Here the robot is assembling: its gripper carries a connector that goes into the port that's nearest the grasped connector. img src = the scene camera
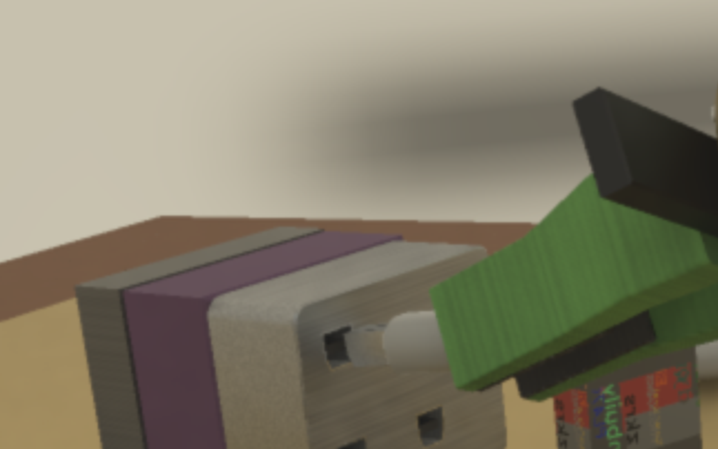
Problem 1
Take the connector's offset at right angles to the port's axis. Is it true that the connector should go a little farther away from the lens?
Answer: No

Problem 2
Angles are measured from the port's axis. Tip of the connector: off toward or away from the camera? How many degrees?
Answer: Toward, 4°

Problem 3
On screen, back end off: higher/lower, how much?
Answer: Higher, 8°
